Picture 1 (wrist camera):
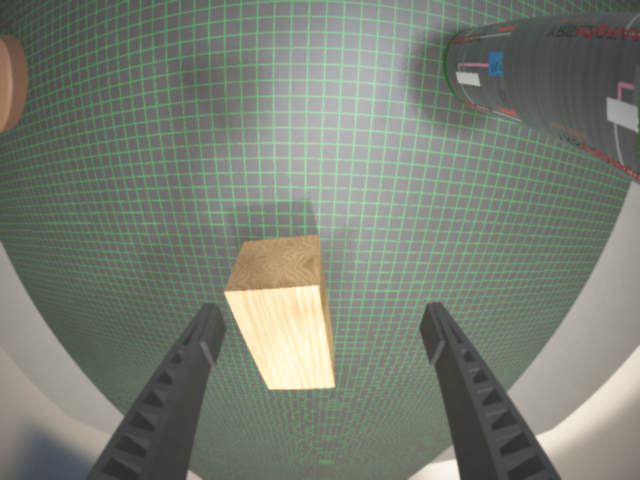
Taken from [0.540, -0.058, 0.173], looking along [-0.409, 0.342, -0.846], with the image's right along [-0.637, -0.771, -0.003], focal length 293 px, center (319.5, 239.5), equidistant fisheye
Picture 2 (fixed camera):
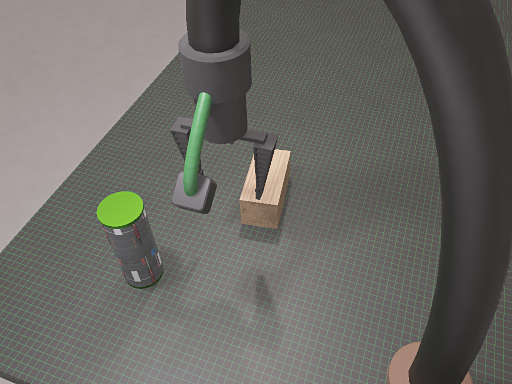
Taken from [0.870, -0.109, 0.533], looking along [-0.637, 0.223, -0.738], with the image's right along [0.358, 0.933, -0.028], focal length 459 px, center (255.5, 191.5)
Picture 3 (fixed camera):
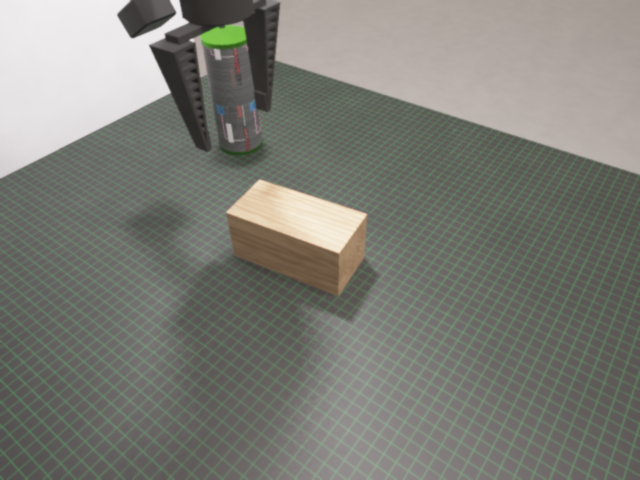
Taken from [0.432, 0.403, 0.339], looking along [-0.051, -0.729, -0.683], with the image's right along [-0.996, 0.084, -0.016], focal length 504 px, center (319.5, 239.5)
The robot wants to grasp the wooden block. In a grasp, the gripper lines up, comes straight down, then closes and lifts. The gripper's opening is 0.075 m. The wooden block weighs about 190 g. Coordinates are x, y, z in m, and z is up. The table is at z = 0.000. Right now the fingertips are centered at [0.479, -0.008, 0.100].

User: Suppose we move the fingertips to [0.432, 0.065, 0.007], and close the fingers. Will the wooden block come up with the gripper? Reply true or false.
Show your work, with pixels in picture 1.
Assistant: Open fingertips: [242, 300] and [335, 301]
Their height above the table: 0.007 m
Way in: clear.
The fingers overlap it by 0.047 m from their tips.
Width at the pads: 0.055 m
Once gripped, the pads press on it about 5° from head-on.
Weight: about 190 g
Center of mass: [291, 320], 0.001 m horizontally from the middle of where it's gripped
The pads can hold that.
Answer: true

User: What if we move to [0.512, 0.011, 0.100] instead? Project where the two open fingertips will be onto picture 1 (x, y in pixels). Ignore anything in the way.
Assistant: [132, 285] and [327, 292]

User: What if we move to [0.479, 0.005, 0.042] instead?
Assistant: [235, 249] and [371, 248]
